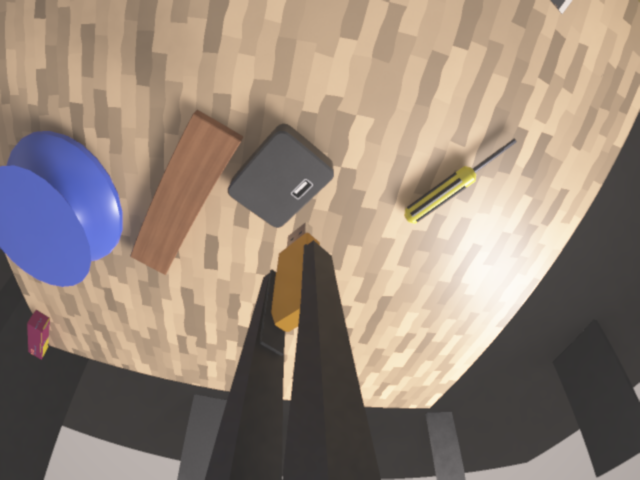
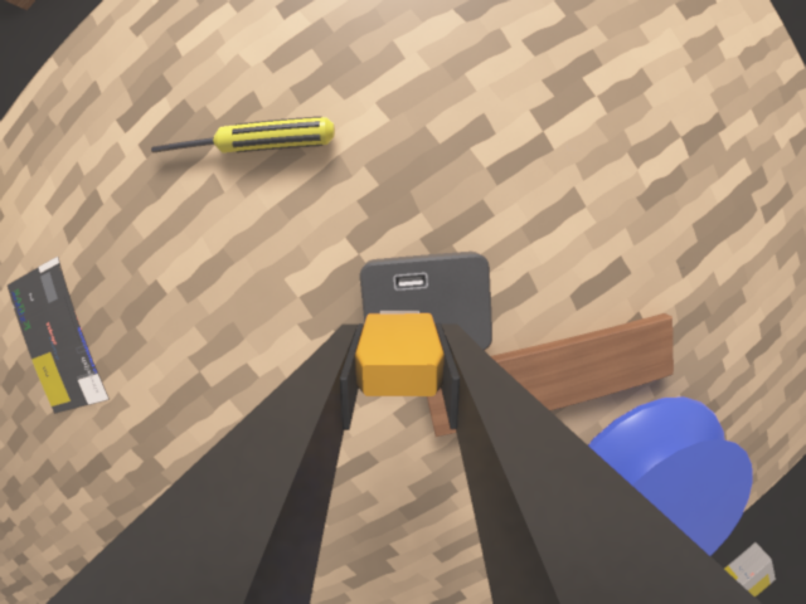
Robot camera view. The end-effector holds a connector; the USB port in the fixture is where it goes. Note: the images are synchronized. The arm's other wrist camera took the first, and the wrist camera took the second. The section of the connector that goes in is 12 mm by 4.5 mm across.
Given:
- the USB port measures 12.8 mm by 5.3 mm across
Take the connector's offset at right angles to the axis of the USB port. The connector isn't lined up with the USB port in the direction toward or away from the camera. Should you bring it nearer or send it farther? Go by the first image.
Farther

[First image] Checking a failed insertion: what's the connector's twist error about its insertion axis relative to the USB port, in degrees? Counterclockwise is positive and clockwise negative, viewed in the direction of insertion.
-5°
